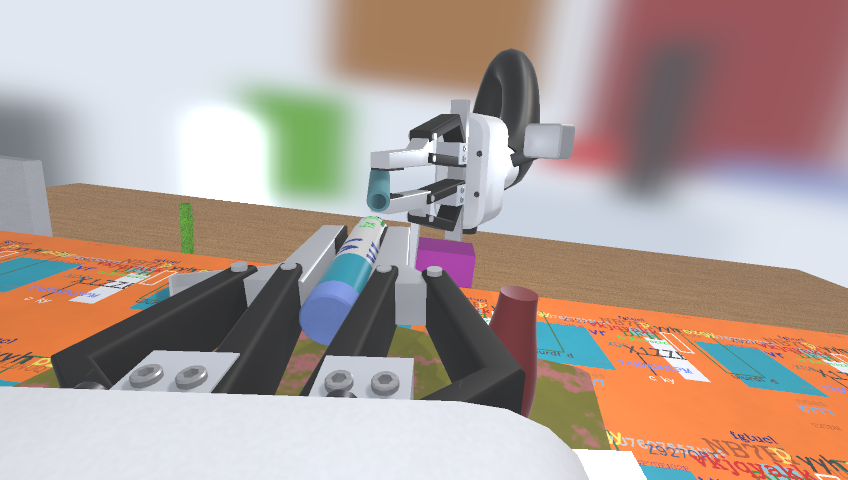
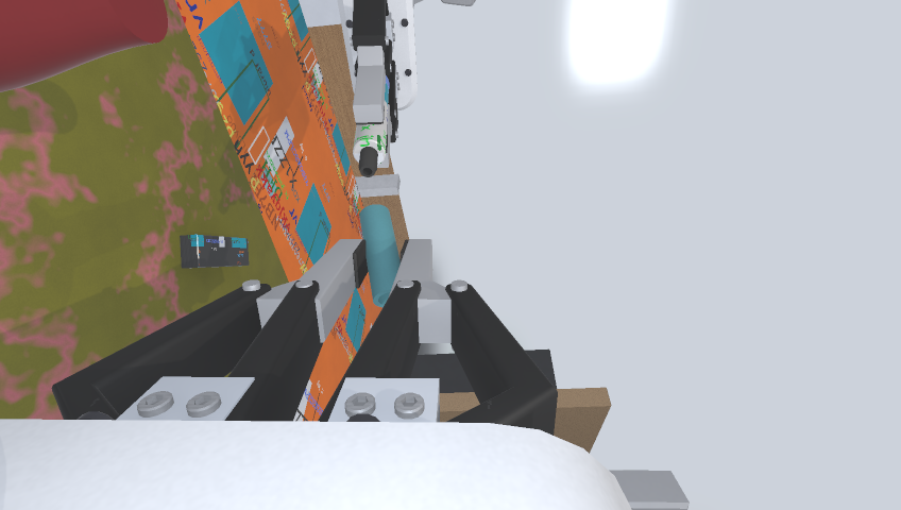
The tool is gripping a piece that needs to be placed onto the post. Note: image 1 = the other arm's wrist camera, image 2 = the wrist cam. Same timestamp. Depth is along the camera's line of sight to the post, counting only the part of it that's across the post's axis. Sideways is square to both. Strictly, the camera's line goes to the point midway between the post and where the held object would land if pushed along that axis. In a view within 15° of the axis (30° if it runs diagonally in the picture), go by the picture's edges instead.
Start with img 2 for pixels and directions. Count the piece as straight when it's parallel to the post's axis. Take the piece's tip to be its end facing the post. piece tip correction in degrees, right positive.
11

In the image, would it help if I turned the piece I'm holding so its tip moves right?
Yes

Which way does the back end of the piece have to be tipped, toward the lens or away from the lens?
Toward the lens

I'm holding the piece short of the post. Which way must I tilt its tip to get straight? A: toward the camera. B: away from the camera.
B

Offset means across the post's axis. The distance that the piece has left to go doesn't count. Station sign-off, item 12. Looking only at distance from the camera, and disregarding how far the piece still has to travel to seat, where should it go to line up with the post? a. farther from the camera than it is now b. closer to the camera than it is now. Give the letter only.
b

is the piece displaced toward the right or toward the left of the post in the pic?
toward the right

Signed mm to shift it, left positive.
4.7 mm

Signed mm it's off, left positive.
-4.7 mm
